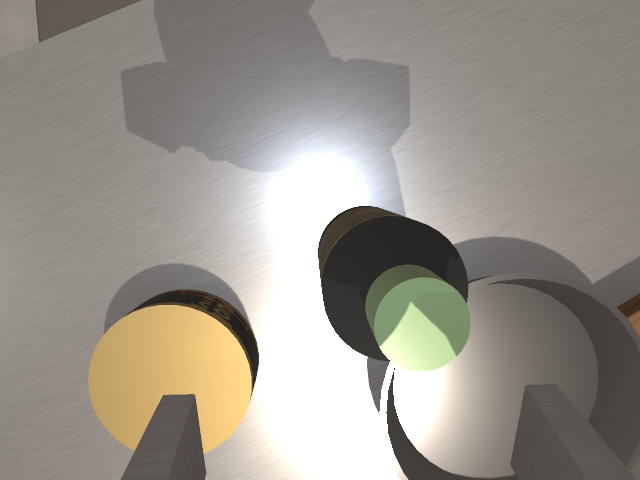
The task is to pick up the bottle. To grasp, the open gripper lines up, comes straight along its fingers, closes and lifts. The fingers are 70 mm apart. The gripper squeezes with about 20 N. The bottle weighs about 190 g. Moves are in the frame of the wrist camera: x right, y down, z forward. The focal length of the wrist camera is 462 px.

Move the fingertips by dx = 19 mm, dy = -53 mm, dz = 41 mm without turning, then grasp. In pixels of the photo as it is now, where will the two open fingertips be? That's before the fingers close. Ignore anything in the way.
(295, 206) and (520, 201)

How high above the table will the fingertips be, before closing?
125 mm

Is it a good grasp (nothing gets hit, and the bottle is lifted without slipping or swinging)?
No
